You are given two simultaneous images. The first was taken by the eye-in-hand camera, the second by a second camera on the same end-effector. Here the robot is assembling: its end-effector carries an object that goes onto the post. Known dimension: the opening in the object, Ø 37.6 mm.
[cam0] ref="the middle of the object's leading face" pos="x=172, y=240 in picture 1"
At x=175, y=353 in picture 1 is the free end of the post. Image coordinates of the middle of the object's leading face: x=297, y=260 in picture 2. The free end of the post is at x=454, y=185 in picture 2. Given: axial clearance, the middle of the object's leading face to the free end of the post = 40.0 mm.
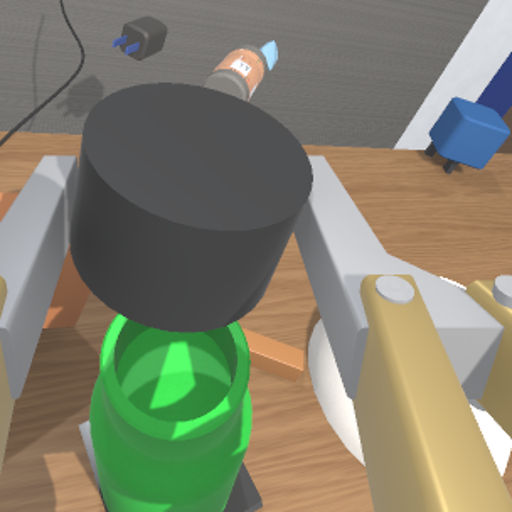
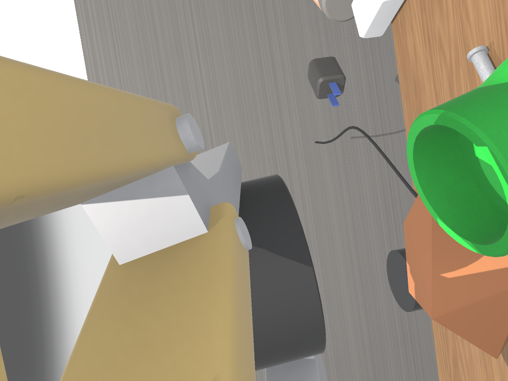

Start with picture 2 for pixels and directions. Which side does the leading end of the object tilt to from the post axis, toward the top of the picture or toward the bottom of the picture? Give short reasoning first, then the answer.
Leading end at x=297, y=260
10 mm back along its center line: x=255, y=271
If it were straight, that would be at x=258, y=279
The difference has a component of 9.2 px toward the top of the picture
At about 4.48 px/mm, that's 9.2 / 4.48 = 2.1 mm
Its rear end leans asin(2.1 / 10) = 12° that way, so its leading end points toward the bottom of the picture
Answer: down
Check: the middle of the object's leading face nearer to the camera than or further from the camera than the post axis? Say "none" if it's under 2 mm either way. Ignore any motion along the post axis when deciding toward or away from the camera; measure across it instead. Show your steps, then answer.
Picture 2: leading end at x=297, y=260, post at x=454, y=185
Picture 1: leading end at x=172, y=240, post at x=175, y=353
Let g be the gap along the axis, d the offset away from picture 2's camera, and s the offset downward in picture 2
s ≈ -0.3 mm
In picture 2 it looks 36.9 mm out along the axis: 0.86 g + 0.51 d = 36.9
In picture 1 it looks -2.6 mm across the axis (right is positive): -0.59 d - 0.8 s = -2.6
Solving: g = 40.1 mm, d = 4.8 mm
Answer: further
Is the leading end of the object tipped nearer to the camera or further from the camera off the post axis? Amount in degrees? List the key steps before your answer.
If it were straight, the object would be seen about 81° from end-on
It's seen about 83° from end-on
Its rear end leans 83 - 81 = 2° further from the camera, so its leading end points nearer to the camera
Answer: nearer, 2 deg
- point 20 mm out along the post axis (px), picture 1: x=179, y=312
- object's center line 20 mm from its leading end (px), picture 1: x=194, y=164
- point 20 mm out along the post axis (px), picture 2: x=380, y=222
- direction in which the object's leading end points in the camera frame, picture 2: [0.97, -0.23, 0.07]
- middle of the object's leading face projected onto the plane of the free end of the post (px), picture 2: x=444, y=189
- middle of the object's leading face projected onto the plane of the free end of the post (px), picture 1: x=167, y=336
